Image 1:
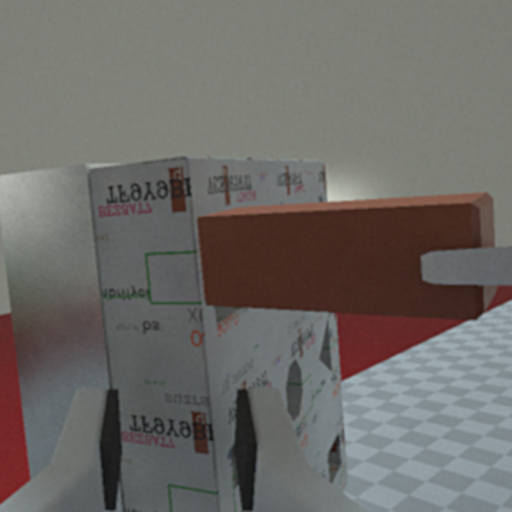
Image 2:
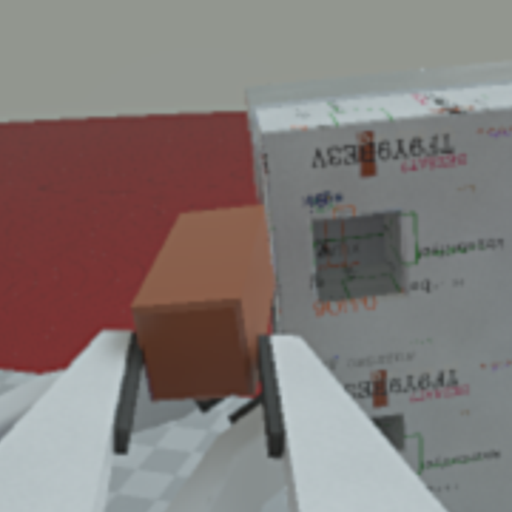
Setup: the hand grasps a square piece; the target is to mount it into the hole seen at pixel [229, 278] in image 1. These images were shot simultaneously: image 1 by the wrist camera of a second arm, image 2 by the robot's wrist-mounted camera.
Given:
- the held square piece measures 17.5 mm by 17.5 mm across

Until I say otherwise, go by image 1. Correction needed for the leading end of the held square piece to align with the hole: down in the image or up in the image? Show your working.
Tip at (220, 253), hole at (229, 278)
Gap along the axis ≈ 10.0 mm
Pushed straight in, it lands at (177, 255)
Its miss has a component of 23.7 px up in the image
Scale that way ≈ 4.22 px/mm
Offset = 23.7 / 4.22 = 5.6 mm
Answer: Down

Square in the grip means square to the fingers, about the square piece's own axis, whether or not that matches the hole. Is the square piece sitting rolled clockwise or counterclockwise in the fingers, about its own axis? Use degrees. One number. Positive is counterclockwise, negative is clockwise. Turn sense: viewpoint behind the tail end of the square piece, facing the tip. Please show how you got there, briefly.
Across its tip, its midline runs from (216, 216) to (223, 290)
Square in the fingers, that would run from (220, 216) to (220, 291)
So it's rolled about 10° counterclockwise
Answer: +10

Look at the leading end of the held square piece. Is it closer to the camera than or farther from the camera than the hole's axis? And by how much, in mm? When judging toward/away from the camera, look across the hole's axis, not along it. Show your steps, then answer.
Image 1: tip at (220, 253), hole at (229, 278)
Image 2: tip at (228, 247), hole at (359, 259)
Let g be the gap along the axis, d the offset away from image 1's camera, and s the offset downward in image 1
s ≈ -5.6 mm
In image 1 it looks -1.9 mm out along the axis: 0.93 g + 0.37 d + 0.01 s = -1.9
In image 2 it looks -23.5 mm across the axis (right is positive): 0.88 d - 0.48 s = -23.5
Solving: g = 9.9 mm, d = -29.8 mm
Answer: Closer, 29.8 mm

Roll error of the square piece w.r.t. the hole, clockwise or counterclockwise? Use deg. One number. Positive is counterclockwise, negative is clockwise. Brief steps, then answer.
Across its tip, its midline runs from (216, 216) to (223, 290)
Matched to the hole, that would run from (217, 216) to (222, 290)
So it's rolled about 2° counterclockwise
Answer: +2

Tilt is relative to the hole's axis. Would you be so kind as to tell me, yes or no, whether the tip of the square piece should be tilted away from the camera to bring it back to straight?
No

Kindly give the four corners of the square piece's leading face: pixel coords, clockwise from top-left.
(196, 221), (234, 212), (241, 282), (204, 299)

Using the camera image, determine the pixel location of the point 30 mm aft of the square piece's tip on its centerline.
(368, 253)

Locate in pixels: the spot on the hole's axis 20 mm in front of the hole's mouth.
(306, 276)

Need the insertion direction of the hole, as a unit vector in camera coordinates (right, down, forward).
[-0.87, 0.05, 0.48]

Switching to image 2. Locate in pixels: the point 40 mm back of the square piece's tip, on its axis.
(200, 331)

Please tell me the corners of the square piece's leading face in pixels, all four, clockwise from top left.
(186, 216), (260, 208), (270, 277), (198, 284)

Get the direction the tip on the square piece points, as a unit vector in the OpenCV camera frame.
[0.15, -0.30, 0.94]

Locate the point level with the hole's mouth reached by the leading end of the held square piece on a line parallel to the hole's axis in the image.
(227, 232)
